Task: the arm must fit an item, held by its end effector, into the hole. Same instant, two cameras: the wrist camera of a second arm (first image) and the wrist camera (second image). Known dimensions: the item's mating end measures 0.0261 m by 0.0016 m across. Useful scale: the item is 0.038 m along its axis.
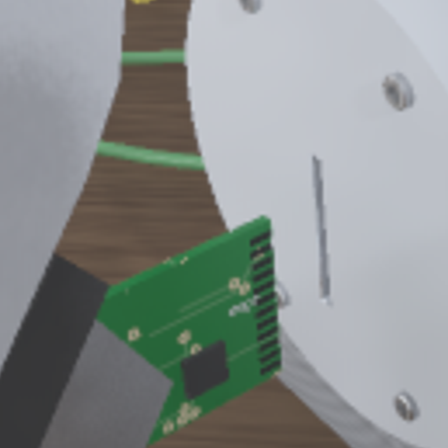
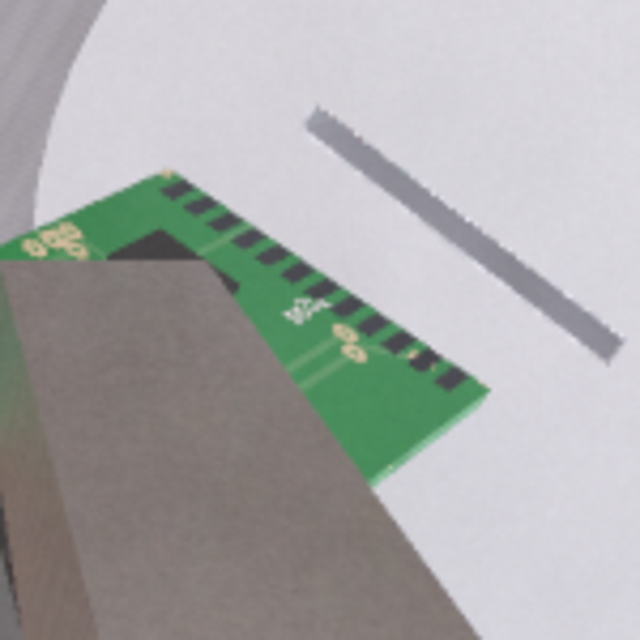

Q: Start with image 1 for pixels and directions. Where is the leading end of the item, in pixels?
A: [274, 295]
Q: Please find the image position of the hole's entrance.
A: [321, 233]
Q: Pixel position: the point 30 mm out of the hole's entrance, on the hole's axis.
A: [140, 323]
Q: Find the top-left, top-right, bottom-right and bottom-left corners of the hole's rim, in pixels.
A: [311, 154], [319, 161], [330, 306], [322, 299]
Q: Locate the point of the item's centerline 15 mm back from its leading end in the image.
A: [186, 341]
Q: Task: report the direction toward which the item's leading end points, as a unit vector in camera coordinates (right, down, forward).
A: [0.73, -0.34, 0.60]
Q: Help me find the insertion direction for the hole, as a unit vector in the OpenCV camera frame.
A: [0.78, -0.37, 0.51]
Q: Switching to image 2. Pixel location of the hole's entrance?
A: [454, 229]
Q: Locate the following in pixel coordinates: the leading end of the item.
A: [319, 281]
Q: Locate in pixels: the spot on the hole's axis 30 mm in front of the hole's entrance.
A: [248, 298]
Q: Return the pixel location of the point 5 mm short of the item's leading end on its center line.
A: [286, 301]
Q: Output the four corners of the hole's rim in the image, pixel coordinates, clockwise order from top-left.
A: [315, 106], [622, 340], [604, 363], [300, 127]
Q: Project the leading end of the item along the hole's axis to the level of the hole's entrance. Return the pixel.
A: [393, 257]
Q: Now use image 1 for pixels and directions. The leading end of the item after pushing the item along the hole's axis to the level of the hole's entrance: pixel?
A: [340, 261]
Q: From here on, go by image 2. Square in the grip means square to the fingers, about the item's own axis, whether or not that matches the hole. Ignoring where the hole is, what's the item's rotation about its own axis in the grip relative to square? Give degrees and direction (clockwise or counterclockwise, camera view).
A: 3.5° clockwise
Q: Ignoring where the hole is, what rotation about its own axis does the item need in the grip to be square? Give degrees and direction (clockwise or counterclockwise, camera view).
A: 3.5° counterclockwise
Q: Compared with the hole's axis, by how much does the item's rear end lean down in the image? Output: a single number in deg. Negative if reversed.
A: +5.9
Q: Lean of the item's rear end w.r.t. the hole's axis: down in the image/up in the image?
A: down
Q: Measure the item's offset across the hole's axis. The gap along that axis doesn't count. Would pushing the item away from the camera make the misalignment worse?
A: Yes
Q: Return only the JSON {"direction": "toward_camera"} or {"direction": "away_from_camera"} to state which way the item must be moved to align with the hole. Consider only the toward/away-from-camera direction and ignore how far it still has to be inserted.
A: {"direction": "toward_camera"}
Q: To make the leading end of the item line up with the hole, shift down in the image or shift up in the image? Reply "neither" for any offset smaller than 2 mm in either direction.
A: neither
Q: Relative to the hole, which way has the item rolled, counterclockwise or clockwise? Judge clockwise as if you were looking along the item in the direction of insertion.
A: counterclockwise
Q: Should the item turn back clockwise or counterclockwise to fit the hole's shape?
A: clockwise
